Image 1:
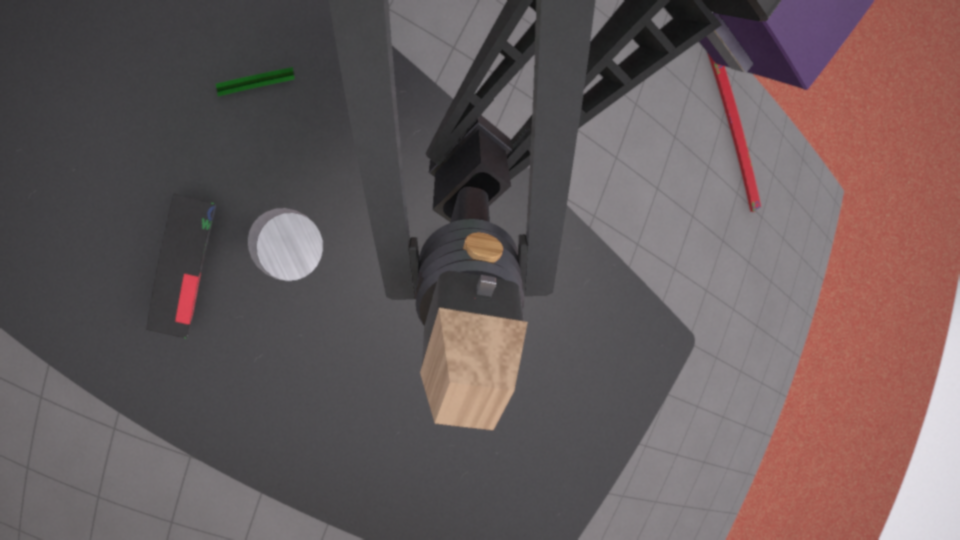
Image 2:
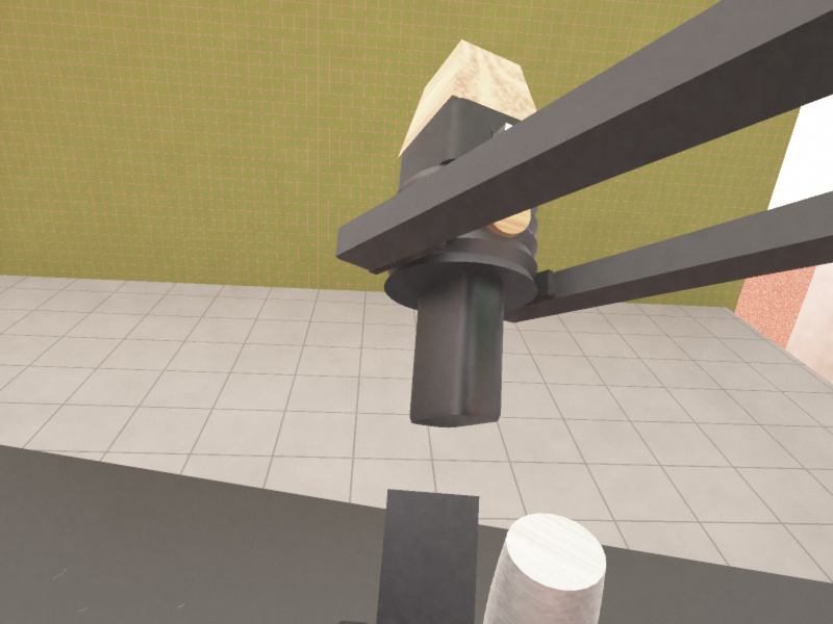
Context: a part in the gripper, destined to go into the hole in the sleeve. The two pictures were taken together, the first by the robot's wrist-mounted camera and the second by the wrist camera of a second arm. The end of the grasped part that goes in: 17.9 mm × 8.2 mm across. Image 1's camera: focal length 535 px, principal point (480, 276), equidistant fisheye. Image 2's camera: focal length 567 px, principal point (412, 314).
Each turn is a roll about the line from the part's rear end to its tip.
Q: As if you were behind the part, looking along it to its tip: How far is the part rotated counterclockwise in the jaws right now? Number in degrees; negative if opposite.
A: -15.2

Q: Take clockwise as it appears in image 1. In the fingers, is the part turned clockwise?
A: yes

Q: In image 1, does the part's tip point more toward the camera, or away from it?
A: away
